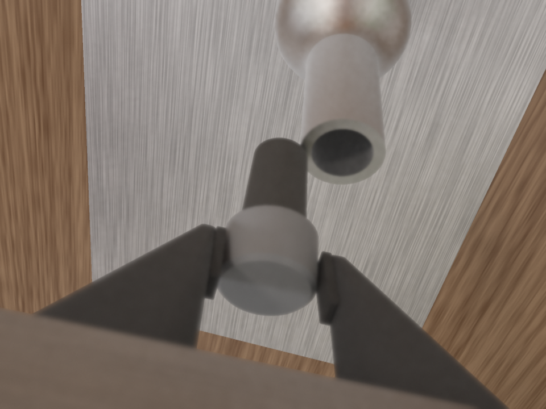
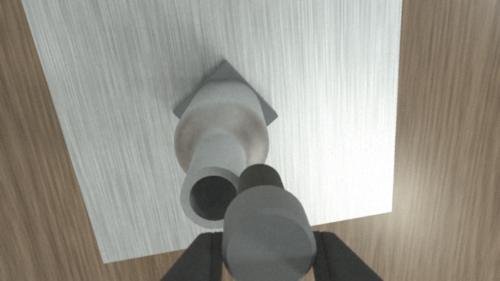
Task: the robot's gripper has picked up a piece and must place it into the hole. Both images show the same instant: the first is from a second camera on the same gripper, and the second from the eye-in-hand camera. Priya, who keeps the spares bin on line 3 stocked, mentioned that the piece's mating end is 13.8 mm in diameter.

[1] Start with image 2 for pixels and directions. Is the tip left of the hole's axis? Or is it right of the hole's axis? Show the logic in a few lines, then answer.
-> Tip at [259, 184], hole at [213, 198]
Gap along the axis ≈ 1.6 mm
Pushed straight in, it lands at [259, 182]
Its miss has a component of 45.4 px right
Scale that way ≈ 3.39 px/mm
Offset = 45.4 / 3.39 = 13.4 mm
Final answer: Right

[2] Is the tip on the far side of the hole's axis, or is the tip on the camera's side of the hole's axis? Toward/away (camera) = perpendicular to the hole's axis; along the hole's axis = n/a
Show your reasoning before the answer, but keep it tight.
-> Image 2: tip at [259, 184], hole at [213, 198]
Image 1: tip at [280, 159], hole at [342, 153]
Let g be the gap along the axis, d the offset away from image 2's camera, and s the offset to the right in image 2
s ≈ 13.4 mm
In image 2 it looks -5.8 mm out along the axis: 0.4 g + 0.91 d - 0.12 s = -5.8
In image 1 it looks 1.1 mm out along the axis: 0.65 g - 0.71 d - 0.27 s = 1.1
Solving: g = 1.5 mm, d = -5.3 mm
Final answer: Camera's side
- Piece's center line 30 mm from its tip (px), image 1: [269, 257]
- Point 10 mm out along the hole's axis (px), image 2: [211, 213]
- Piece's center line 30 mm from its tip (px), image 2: [266, 234]
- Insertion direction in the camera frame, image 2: [-0.02, -0.26, 0.96]
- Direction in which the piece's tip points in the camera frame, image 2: [-0.03, -0.26, 0.96]
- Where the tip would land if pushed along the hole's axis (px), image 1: [281, 154]
